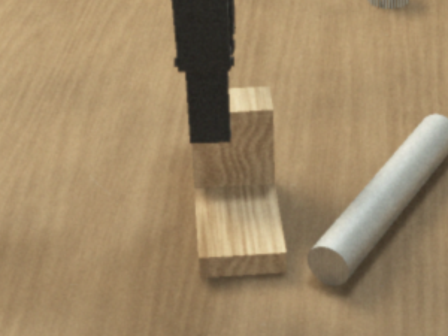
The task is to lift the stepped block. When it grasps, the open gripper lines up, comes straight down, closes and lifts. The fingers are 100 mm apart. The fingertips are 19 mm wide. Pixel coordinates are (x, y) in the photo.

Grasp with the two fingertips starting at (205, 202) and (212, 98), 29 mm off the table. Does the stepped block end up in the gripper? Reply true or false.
true
